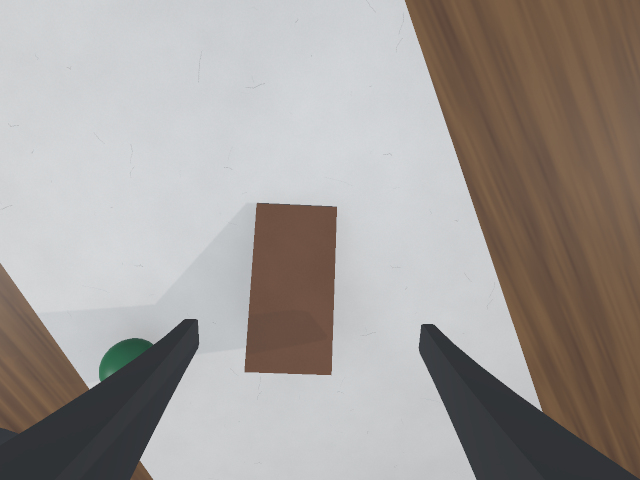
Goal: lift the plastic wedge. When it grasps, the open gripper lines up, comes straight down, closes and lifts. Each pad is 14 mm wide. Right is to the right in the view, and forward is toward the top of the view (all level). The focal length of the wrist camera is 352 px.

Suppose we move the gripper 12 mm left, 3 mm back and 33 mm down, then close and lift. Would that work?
Yes

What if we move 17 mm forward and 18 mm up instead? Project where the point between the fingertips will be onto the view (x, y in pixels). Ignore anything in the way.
[309, 317]
